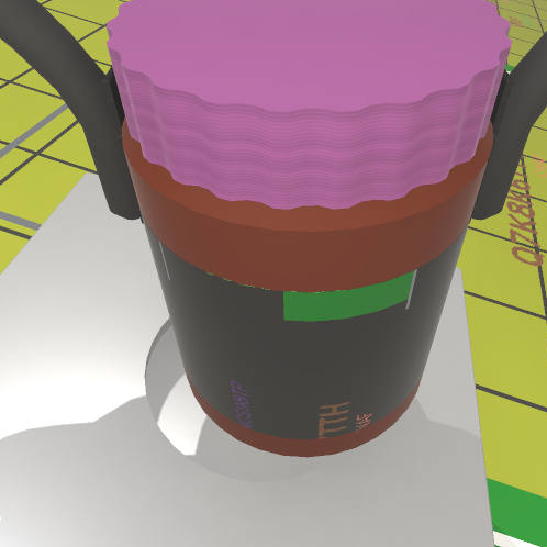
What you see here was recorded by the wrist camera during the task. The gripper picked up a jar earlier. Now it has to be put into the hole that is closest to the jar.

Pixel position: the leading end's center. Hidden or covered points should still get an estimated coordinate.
(304, 345)

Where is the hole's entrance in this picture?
(259, 369)

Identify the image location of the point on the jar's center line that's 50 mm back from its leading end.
(306, 164)

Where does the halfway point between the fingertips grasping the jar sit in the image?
(305, 210)

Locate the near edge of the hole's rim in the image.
(223, 475)

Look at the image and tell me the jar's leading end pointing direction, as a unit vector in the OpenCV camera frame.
[0.00, 0.72, 0.69]

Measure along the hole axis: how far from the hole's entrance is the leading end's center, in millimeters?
14.5 mm

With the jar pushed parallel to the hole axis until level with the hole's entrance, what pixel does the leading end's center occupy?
(292, 379)

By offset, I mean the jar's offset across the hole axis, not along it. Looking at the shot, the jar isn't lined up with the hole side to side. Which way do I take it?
Left

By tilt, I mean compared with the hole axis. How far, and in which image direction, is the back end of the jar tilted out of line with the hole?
11° to the left

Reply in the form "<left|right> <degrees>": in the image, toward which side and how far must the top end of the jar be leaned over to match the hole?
right 11

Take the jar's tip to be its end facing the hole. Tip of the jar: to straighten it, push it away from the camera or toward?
Toward

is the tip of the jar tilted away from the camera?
yes

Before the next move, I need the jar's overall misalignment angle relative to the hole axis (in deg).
11°
